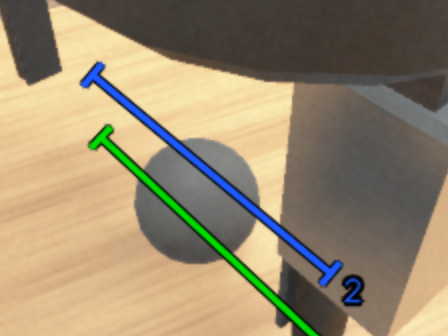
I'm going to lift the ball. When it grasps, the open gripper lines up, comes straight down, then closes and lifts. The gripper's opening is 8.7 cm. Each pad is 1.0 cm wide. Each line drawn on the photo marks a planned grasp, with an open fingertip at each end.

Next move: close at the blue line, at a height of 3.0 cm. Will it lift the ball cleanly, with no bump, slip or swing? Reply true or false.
false
